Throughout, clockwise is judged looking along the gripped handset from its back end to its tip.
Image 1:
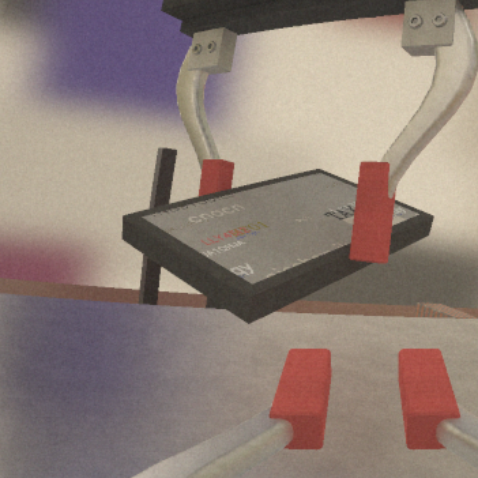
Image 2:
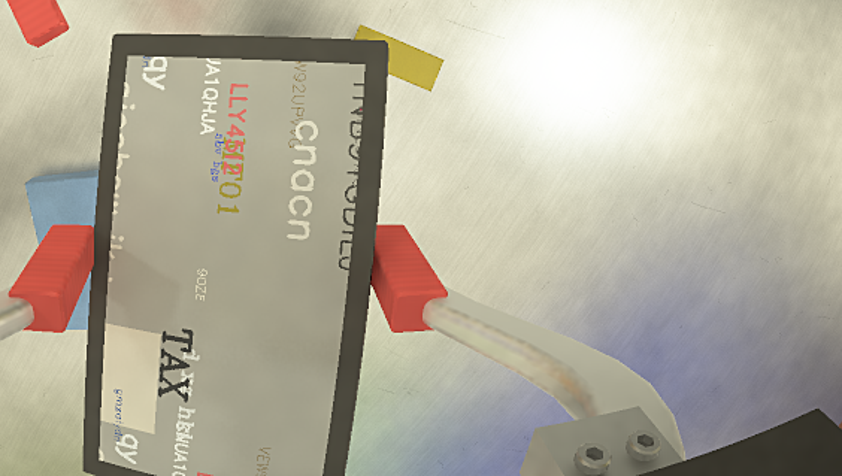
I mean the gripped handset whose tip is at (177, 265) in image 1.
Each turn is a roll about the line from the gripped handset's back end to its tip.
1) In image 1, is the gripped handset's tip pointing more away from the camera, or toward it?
Toward
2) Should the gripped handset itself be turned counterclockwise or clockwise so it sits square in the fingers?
Clockwise
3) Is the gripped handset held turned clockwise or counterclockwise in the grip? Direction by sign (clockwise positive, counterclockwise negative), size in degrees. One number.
-16
